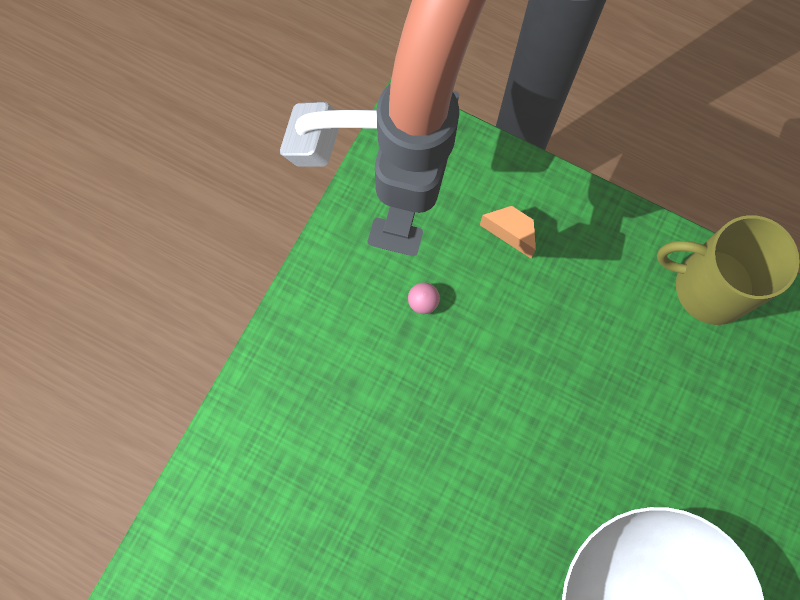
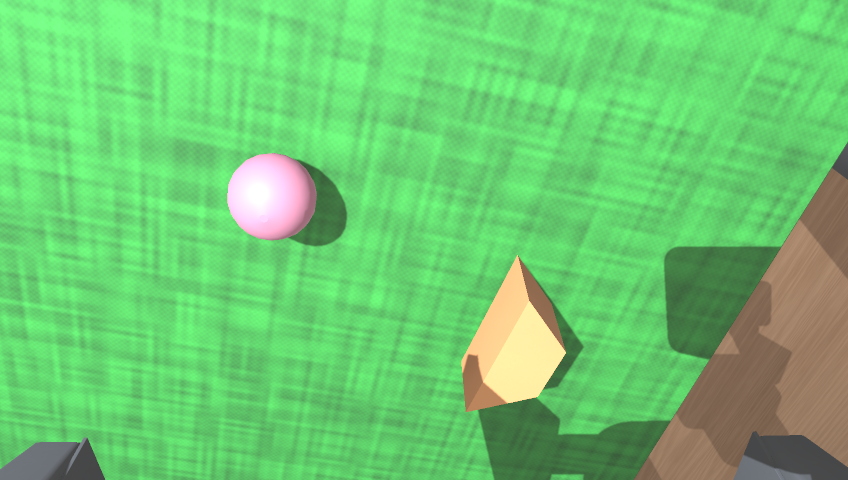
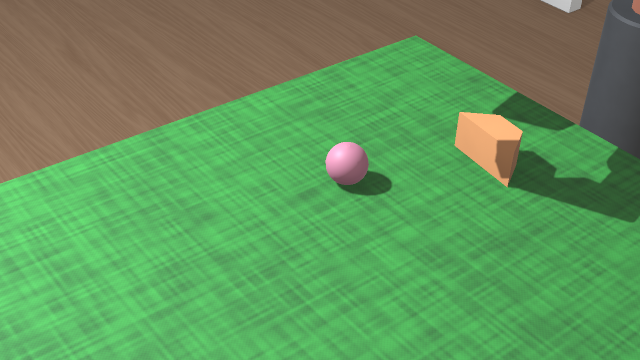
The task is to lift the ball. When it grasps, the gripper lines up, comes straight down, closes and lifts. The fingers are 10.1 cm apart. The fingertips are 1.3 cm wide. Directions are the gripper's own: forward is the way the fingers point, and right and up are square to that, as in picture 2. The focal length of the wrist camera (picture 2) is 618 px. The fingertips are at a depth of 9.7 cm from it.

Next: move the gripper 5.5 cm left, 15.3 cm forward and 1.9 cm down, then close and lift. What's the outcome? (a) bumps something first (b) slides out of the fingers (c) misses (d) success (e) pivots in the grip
d

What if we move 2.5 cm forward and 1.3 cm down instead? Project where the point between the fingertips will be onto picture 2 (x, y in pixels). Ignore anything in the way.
(421, 402)

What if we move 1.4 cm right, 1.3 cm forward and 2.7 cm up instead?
(510, 276)

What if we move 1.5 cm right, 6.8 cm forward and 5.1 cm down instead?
(470, 384)
